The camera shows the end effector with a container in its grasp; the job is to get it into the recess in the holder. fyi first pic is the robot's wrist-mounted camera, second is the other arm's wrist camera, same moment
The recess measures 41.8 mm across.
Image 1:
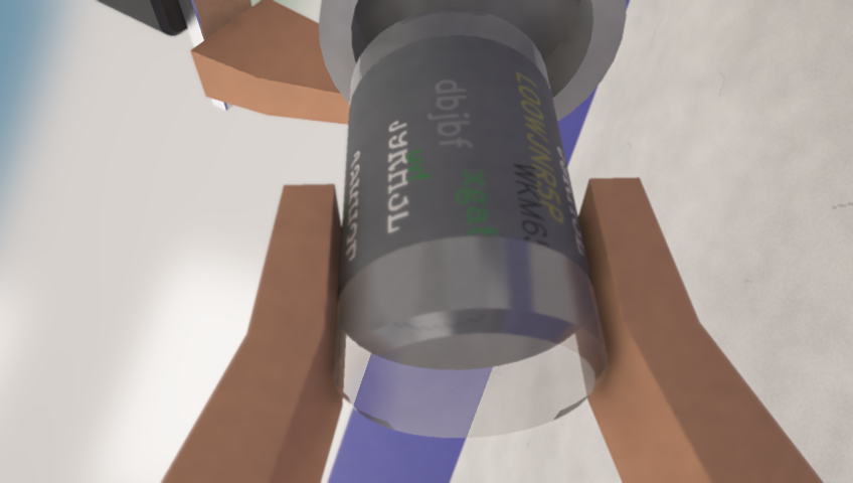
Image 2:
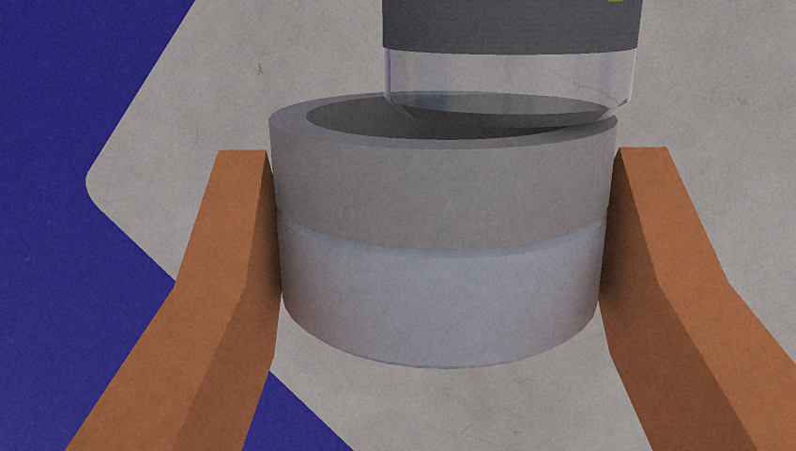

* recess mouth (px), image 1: (471, 41)
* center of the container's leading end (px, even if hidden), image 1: (448, 87)
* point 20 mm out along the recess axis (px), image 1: (480, 120)
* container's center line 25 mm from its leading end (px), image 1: (456, 190)
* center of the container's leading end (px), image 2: (502, 107)
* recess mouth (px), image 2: (440, 112)
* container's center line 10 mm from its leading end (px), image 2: (506, 38)
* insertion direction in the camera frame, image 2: [0.01, 0.94, 0.34]
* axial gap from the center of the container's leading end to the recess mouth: 1 mm
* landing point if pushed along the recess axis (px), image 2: (502, 116)
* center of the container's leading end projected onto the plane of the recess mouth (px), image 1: (448, 83)

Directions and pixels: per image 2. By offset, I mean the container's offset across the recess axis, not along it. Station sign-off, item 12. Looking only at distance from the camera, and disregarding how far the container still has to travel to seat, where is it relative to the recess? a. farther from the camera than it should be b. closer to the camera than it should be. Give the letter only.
b

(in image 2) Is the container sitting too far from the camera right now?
No

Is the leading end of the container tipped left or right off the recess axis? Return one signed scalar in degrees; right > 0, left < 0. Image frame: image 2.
0

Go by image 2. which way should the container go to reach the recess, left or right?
left

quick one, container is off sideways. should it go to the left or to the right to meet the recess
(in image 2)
to the left
